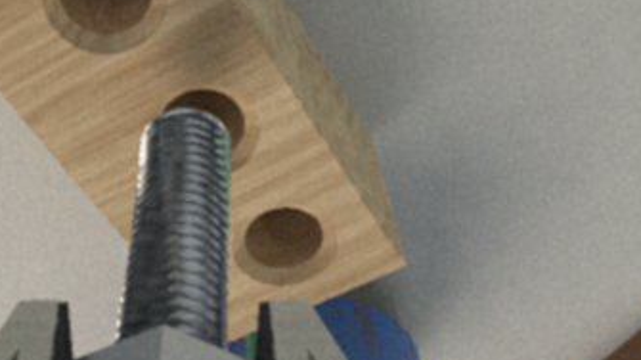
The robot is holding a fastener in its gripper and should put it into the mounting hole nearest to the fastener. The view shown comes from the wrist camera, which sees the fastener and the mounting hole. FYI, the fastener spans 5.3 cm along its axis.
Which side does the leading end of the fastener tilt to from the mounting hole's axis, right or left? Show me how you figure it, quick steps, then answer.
Leading end at (187, 142)
30 mm back along its center line: (174, 302)
If it were straight, that would be at (190, 297)
The difference has a component of 16.5 px left
At about 9.15 px/mm, that's 16.5 / 9.15 = 1.8 mm
Its rear end leans asin(1.8 / 30) = 3° that way, so its leading end points right
So: Right
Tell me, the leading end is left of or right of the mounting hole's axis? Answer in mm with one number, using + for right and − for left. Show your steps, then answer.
Leading end at (187, 142), mounting hole at (202, 133)
Gap along the axis ≈ 9.7 mm
Pushed straight in, it lands at (186, 104)
Its miss has a component of 15.0 px left
Scale that way ≈ 7.02 px/mm
Offset = 15.0 / 7.02 = 2.1 mm
So: -2.1
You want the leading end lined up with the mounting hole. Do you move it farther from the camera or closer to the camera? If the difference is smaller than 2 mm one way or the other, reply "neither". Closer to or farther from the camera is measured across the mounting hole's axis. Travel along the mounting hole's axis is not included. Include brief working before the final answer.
Leading end at (187, 142), mounting hole at (202, 133)
Gap along the axis ≈ 9.7 mm
Pushed straight in, it lands at (186, 104)
Its miss has a component of 30.2 px closer to the camera
Scale that way ≈ 5.9 px/mm
Offset = 30.2 / 5.9 = 5.1 mm
So: Farther
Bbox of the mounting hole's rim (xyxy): [159, 96, 245, 168]
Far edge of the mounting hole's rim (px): (203, 168)
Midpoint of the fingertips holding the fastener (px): (164, 350)
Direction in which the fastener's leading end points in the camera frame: [0.06, -0.61, 0.79]
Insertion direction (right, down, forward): [0.00, -0.59, 0.81]
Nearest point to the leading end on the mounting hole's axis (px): (204, 173)
